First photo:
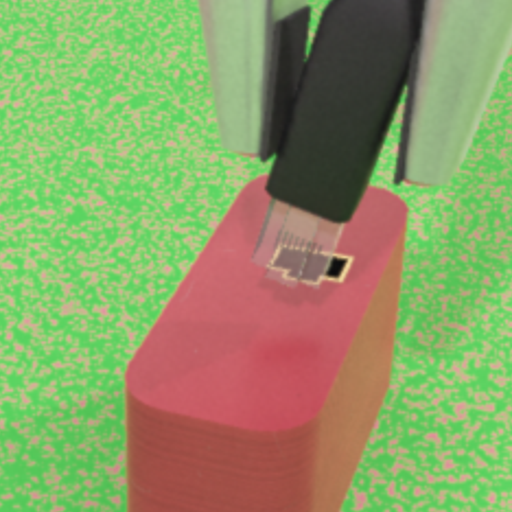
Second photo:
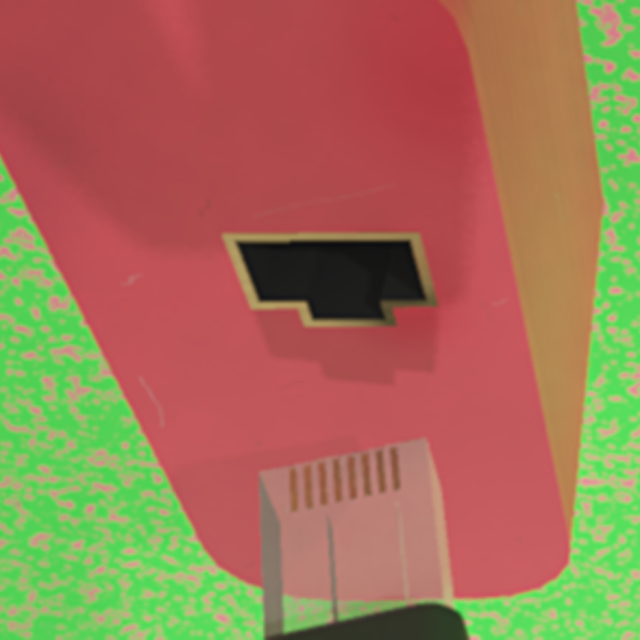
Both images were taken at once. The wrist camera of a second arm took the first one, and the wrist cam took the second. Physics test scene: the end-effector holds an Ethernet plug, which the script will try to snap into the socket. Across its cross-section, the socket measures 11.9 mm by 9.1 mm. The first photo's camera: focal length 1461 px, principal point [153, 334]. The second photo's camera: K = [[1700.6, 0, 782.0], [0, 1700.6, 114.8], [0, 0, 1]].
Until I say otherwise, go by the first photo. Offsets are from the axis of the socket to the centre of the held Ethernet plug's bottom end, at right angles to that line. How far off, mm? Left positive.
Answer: 4 mm

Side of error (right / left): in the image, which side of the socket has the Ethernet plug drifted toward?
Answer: Left

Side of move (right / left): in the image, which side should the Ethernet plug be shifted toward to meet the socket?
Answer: Right

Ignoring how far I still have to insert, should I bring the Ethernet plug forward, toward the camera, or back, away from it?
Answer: I should bring it back.

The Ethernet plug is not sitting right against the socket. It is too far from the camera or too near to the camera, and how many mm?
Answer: Too near to the camera, by 14 mm.

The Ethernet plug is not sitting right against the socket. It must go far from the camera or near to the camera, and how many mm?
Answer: Far from the camera, by 14 mm.

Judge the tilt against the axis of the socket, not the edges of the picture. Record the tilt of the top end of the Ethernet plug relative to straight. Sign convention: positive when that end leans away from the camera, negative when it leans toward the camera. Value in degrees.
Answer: -2°

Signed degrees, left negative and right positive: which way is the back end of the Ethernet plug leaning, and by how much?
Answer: +13°

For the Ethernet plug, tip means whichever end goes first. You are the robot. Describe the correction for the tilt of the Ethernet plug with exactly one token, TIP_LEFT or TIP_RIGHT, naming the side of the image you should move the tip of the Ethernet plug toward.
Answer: TIP_RIGHT

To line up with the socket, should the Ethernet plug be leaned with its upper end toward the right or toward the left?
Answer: Its upper end should be leaned toward the left.
